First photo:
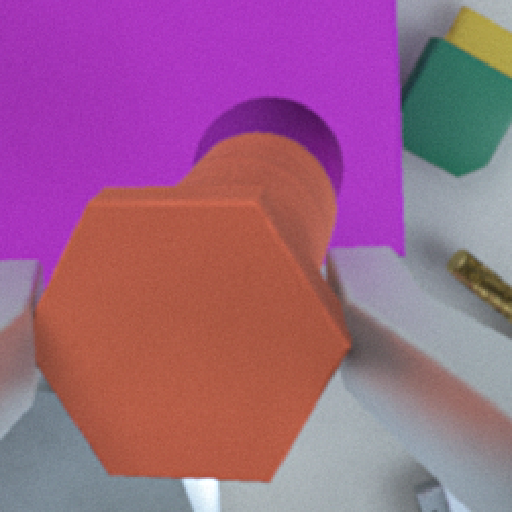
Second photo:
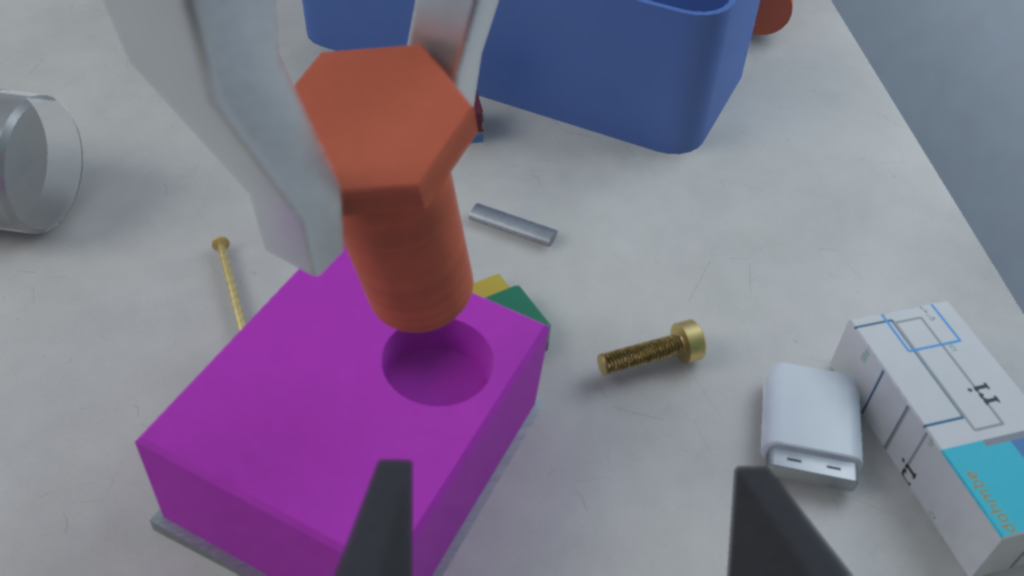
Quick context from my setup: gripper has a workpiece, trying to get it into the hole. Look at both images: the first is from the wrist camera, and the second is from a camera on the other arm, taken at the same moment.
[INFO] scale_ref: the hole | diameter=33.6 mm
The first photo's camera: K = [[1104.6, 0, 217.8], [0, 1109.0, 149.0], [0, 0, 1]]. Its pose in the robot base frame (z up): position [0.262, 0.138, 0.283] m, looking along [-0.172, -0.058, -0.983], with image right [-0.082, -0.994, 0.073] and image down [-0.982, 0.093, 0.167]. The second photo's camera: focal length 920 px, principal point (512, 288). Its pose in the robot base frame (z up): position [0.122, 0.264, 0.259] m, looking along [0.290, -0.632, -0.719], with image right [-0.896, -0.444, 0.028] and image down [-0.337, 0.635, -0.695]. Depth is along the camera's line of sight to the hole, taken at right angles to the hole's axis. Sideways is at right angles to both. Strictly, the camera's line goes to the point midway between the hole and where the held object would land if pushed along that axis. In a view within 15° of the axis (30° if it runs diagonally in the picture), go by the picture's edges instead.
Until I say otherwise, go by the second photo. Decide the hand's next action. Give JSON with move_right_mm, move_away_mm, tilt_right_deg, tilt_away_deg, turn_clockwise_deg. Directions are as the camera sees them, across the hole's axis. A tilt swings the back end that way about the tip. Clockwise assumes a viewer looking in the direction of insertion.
{"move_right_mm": 5.9, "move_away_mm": 3.5, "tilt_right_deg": 10, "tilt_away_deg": 12, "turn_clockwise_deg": 0}
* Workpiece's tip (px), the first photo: (259, 207)
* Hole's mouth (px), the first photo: (268, 172)
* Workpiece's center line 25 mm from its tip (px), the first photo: (237, 246)
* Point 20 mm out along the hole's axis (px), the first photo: (280, 197)
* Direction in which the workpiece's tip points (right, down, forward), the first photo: [0.19, -0.20, 0.96]
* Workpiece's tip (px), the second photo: (420, 285)
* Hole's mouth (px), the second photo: (437, 359)
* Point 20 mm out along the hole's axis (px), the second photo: (440, 316)
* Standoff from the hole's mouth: 36.8 mm
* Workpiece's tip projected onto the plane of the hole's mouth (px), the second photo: (417, 368)
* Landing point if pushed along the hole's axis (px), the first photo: (240, 158)
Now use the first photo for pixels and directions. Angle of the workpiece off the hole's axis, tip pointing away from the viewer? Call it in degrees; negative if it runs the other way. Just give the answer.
7.8
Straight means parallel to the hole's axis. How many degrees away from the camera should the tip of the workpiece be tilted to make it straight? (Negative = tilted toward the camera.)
-7.8°
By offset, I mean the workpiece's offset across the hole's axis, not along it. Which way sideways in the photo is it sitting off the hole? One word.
left
